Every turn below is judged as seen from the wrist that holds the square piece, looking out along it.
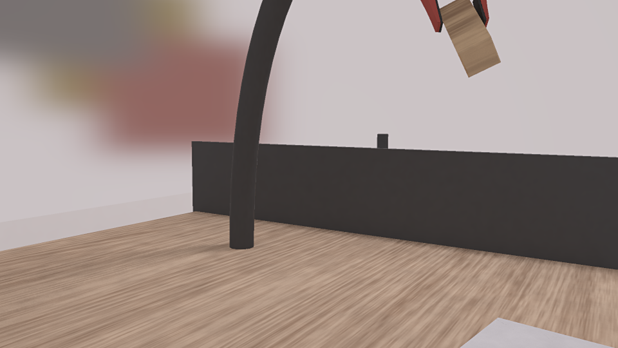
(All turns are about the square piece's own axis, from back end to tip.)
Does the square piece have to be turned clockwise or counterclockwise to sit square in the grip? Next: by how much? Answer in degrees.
28° counterclockwise
